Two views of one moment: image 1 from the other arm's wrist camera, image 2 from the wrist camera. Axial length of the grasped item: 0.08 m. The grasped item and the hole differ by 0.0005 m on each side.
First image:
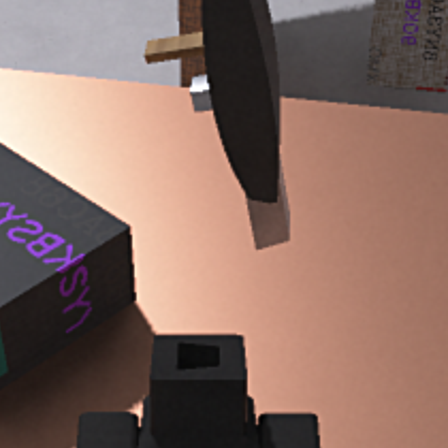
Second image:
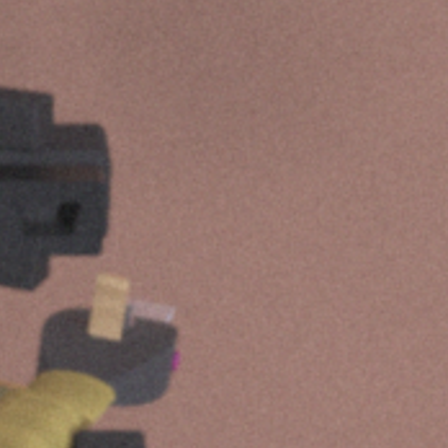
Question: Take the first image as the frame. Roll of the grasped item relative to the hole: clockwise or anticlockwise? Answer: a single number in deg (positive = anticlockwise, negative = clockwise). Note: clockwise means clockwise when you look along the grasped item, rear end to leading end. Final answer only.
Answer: -5

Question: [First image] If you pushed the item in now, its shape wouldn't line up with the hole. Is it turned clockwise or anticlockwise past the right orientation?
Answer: It's turned clockwise past it.

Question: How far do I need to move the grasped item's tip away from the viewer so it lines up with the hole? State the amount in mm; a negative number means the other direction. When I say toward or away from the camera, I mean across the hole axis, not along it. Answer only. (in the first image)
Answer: -13.7

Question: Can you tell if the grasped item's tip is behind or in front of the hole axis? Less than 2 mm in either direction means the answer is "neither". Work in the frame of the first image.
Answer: behind

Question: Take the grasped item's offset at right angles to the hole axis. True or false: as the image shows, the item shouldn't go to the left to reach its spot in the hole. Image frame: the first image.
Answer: False

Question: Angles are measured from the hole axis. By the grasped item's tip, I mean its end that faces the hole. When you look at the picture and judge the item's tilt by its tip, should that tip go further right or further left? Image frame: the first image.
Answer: The tip should go further left.

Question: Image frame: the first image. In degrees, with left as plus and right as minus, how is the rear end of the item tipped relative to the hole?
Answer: +11°

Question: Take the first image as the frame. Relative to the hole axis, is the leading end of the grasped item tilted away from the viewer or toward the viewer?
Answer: away

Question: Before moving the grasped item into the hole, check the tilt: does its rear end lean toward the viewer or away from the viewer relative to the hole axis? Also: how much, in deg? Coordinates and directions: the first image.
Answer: toward, 18 degrees

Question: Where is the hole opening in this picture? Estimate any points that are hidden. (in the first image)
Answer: (198, 356)

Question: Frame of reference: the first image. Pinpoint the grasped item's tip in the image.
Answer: (273, 230)

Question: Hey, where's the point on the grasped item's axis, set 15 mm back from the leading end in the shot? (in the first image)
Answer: (254, 125)

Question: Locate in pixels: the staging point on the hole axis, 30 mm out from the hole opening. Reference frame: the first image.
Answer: (199, 105)

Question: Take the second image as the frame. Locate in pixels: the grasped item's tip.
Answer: (144, 315)

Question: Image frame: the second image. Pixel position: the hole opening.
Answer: (48, 219)

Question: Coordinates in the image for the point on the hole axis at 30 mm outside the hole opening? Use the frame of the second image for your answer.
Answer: (53, 305)

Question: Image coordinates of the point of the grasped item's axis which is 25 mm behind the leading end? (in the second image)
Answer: (103, 358)

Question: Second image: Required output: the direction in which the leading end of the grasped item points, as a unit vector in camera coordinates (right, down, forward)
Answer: [0.31, -0.29, 0.91]

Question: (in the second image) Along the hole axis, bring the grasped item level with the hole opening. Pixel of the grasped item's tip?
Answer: (137, 280)

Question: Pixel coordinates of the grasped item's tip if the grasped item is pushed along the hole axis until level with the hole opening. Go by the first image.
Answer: (271, 321)
